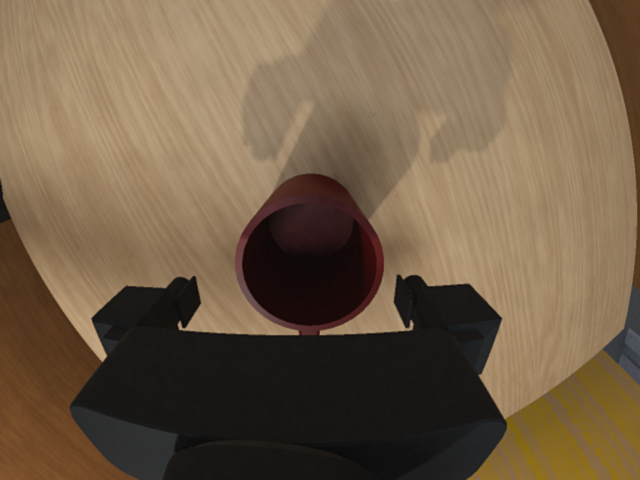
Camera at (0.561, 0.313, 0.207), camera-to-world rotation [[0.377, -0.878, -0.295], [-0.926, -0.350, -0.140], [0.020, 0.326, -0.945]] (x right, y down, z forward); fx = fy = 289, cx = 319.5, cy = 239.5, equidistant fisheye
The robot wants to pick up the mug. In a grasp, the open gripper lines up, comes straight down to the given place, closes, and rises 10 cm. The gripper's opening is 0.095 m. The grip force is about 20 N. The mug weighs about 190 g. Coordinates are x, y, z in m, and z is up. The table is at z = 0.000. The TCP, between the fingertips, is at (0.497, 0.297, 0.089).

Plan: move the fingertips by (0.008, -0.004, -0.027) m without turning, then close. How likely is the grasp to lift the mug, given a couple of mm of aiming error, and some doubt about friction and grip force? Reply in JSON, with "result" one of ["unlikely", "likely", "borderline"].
{"result": "likely"}

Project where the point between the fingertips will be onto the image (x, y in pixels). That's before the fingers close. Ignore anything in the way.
(309, 256)

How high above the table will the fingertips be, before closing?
0.062 m
